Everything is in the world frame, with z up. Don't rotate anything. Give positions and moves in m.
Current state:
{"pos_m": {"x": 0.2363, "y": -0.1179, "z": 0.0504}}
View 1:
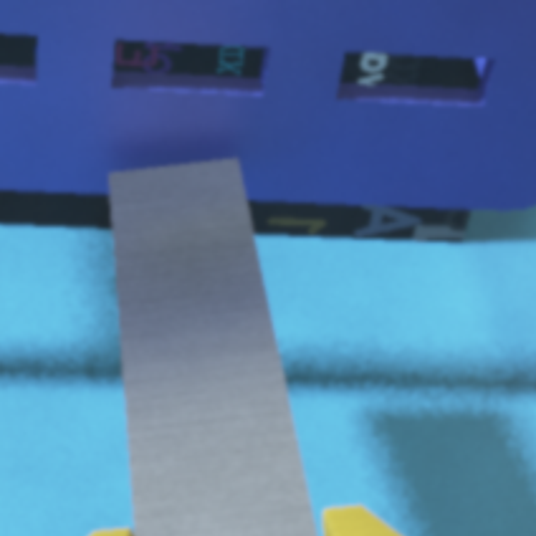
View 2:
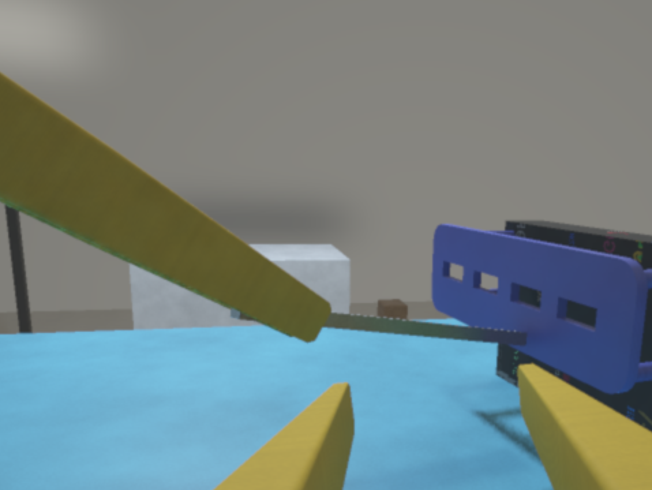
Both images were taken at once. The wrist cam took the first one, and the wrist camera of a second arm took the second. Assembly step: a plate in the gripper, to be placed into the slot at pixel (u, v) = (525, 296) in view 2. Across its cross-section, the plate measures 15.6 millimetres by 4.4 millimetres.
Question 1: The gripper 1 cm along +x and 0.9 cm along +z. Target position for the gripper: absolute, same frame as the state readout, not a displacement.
{"x": 0.2463, "y": -0.1179, "z": 0.0594}
